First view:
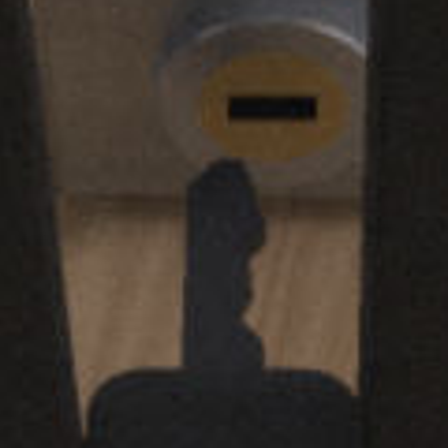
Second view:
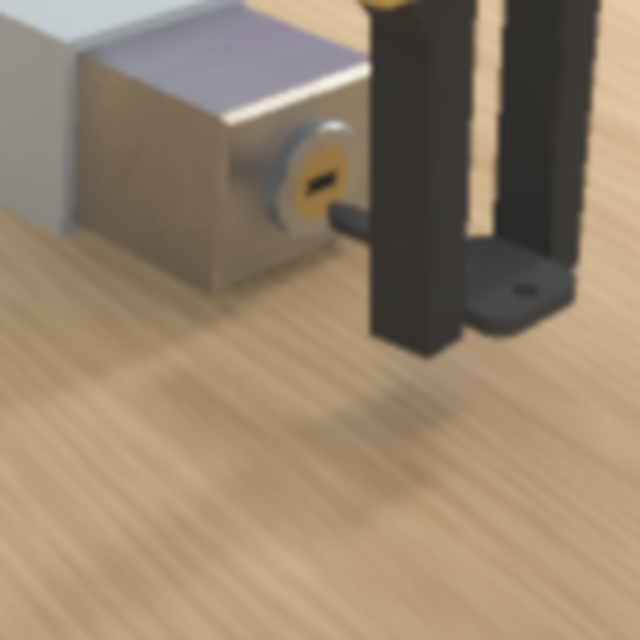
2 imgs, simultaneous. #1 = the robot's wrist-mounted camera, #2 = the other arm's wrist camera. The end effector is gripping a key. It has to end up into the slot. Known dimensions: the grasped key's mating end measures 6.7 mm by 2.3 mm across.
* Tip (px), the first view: (229, 168)
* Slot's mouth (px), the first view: (272, 108)
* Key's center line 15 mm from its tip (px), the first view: (226, 308)
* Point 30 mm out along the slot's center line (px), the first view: (269, 394)
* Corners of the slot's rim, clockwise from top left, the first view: (227, 94), (317, 95), (316, 121), (227, 120)
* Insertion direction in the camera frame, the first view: [0.01, -0.84, 0.54]
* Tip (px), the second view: (330, 209)
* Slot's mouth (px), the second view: (321, 182)
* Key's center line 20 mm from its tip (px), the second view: (426, 254)
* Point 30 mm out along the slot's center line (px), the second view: (465, 248)
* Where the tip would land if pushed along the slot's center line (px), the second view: (306, 198)
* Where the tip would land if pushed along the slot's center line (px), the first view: (230, 121)
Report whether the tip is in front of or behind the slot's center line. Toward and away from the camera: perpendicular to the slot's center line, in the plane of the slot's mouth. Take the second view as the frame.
In front
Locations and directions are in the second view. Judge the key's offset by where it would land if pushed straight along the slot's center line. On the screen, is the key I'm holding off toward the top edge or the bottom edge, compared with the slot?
bottom
